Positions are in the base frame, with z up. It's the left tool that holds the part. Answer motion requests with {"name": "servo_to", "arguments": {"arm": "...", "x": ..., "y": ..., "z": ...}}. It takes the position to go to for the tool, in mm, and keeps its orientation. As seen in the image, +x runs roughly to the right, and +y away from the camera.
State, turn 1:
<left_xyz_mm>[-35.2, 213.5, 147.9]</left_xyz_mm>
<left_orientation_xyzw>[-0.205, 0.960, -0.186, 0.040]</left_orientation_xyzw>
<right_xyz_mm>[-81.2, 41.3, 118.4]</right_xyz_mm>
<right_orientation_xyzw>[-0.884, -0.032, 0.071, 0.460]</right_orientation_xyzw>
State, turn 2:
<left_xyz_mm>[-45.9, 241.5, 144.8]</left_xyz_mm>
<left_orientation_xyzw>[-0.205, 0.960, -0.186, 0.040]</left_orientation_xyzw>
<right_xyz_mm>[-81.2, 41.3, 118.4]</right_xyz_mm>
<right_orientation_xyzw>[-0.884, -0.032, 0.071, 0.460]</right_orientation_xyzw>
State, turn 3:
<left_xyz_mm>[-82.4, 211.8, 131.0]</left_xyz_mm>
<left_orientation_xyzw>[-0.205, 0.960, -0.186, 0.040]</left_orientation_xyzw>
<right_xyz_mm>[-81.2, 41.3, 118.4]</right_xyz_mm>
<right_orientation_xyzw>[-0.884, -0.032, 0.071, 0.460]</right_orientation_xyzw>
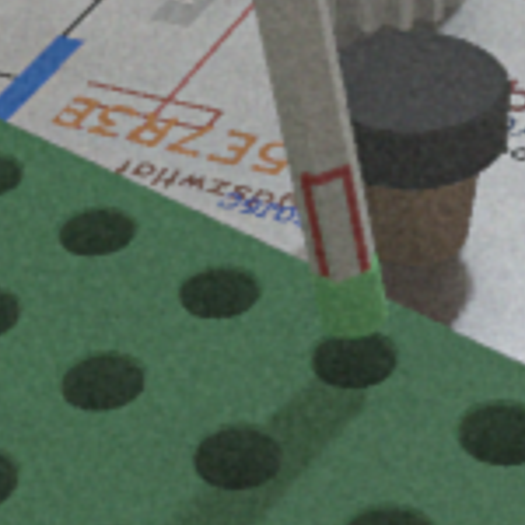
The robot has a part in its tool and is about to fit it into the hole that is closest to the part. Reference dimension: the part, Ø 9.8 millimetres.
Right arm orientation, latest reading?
[-0.884, -0.032, 0.071, 0.460]
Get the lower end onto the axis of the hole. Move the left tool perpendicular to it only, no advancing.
{"name": "servo_to", "arguments": {"arm": "left", "x": -82.9, "y": 212.9, "z": 131.0}}
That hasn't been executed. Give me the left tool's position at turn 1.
[-35.2, 213.5, 147.9]
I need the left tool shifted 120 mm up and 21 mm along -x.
{"name": "servo_to", "arguments": {"arm": "left", "x": -103.4, "y": 211.8, "z": 251.0}}
